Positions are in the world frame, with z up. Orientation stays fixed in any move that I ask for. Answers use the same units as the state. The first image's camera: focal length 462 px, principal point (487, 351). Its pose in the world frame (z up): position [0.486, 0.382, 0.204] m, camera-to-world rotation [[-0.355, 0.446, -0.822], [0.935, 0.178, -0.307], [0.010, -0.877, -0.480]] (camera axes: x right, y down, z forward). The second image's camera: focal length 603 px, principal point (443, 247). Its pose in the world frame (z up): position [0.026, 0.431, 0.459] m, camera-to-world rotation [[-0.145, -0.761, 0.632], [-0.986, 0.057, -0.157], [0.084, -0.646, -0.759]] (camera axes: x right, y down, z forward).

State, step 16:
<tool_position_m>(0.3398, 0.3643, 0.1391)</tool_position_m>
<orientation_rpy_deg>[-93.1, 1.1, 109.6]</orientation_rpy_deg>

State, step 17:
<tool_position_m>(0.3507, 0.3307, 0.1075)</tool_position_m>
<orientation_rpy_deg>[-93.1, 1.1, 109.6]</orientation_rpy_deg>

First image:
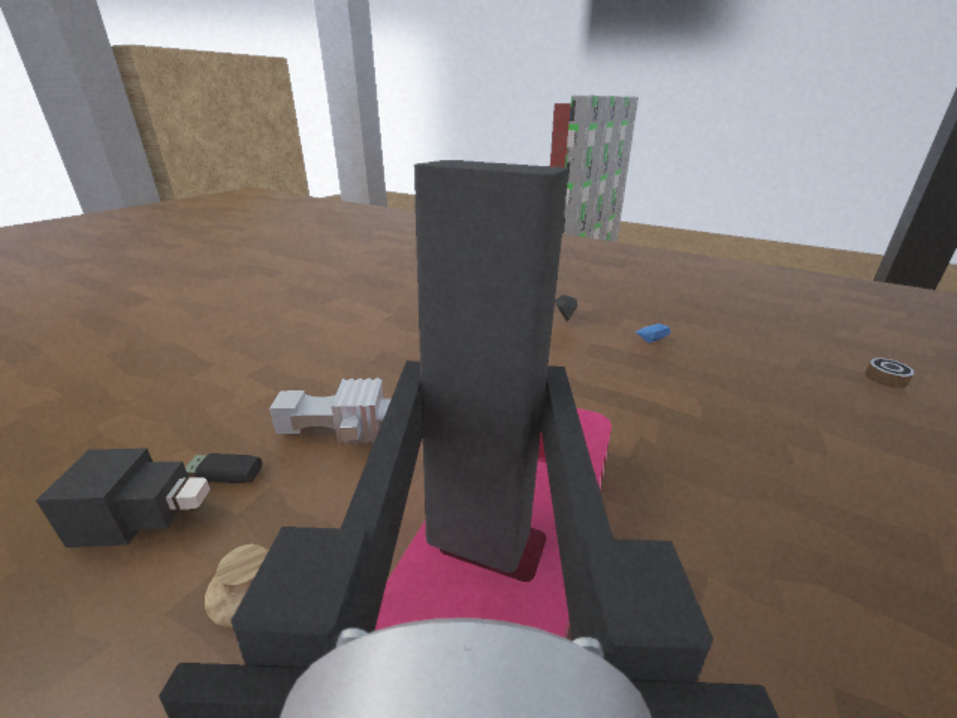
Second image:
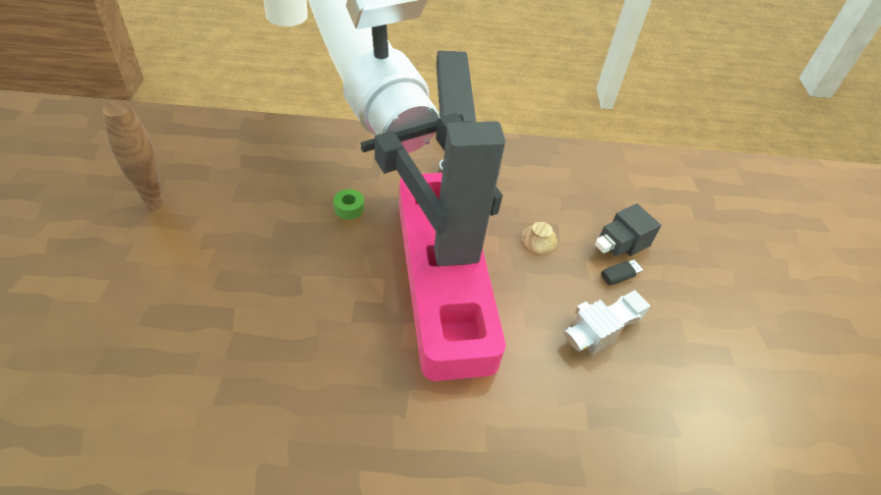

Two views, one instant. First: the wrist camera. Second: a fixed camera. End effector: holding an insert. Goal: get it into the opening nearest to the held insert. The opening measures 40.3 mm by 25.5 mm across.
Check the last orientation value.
[-93.1, 1.1, 109.6]

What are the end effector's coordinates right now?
(0.3507, 0.3307, 0.1075)

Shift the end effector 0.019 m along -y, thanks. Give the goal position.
(0.3507, 0.3117, 0.1075)

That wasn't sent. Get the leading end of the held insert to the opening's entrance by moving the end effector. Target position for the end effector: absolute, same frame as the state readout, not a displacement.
(0.3509, 0.3374, 0.1066)
